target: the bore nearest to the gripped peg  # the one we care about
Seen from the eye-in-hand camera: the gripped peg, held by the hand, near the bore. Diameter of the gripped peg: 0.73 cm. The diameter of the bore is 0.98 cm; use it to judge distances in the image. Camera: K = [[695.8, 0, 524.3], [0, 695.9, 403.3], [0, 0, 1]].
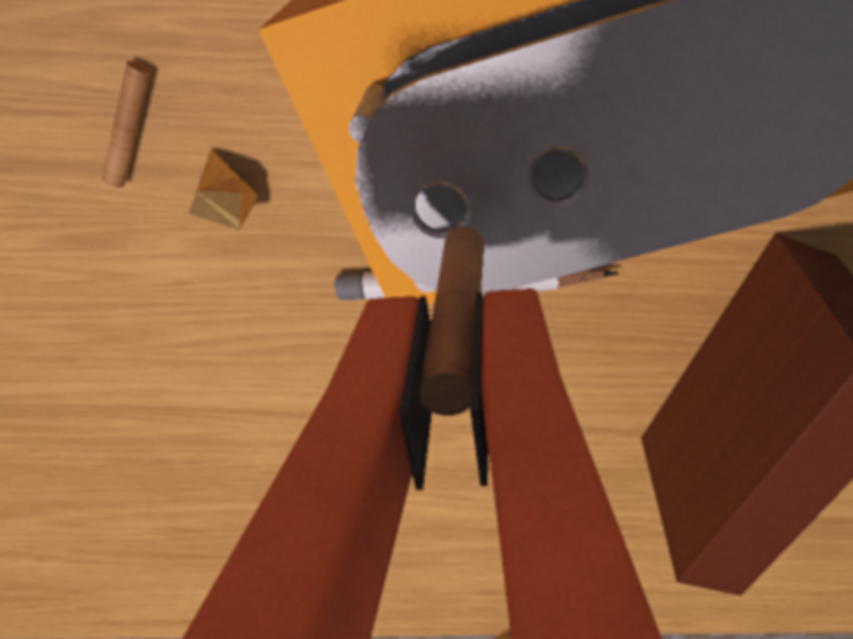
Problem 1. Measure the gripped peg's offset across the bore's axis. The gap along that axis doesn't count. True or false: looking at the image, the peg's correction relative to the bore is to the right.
False
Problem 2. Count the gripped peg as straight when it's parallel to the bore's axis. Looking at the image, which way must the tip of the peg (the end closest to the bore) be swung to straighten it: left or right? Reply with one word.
left
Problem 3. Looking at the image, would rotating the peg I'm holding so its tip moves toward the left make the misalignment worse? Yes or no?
No
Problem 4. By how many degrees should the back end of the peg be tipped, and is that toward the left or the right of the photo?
2°, toward the right.
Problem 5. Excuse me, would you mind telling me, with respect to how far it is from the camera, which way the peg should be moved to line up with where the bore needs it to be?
Nearer the camera
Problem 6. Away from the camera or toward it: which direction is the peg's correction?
Toward the camera.
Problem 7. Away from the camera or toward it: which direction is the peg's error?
Away from the camera.
